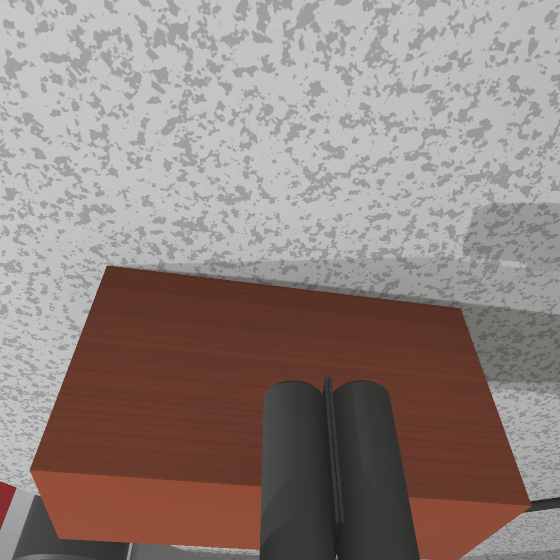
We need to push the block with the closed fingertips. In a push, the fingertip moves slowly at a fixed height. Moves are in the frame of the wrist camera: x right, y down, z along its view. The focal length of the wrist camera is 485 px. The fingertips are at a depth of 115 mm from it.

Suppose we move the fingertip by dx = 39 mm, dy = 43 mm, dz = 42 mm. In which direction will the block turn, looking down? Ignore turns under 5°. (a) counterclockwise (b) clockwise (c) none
b

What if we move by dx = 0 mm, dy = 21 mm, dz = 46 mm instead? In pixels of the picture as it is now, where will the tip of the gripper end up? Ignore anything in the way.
[311, 432]

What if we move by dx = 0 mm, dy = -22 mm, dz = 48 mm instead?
[311, 302]

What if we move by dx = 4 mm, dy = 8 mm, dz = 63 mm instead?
[320, 383]
